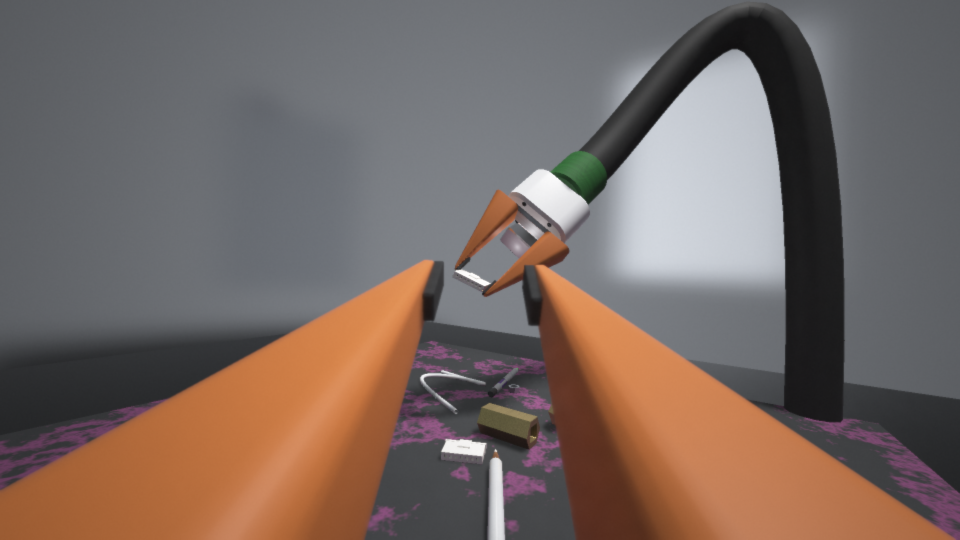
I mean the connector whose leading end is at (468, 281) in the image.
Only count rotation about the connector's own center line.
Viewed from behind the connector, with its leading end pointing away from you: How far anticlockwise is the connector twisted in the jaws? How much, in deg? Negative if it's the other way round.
-16
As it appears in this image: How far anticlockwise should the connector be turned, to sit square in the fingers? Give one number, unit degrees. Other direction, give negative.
-16
